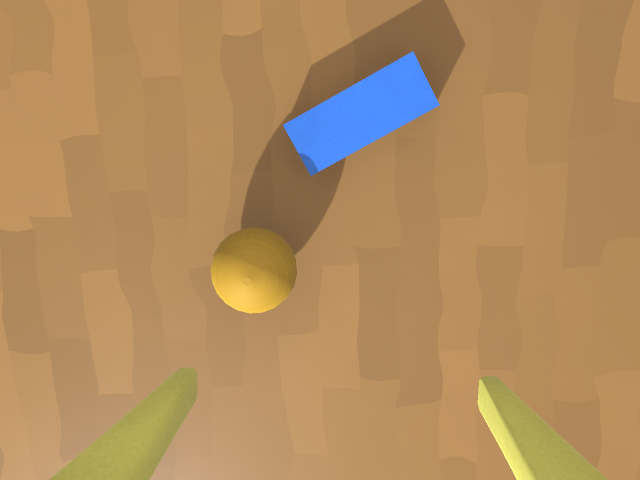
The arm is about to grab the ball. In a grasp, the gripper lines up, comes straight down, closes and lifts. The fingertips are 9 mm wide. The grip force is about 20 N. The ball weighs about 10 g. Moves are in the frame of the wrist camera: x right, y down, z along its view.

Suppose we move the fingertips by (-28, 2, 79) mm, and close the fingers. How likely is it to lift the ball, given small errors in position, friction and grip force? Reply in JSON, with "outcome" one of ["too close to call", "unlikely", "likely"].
{"outcome": "unlikely"}

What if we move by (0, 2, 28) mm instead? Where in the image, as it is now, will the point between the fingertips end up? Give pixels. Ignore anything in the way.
(333, 368)

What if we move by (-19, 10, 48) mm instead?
(271, 376)

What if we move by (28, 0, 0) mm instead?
(460, 387)
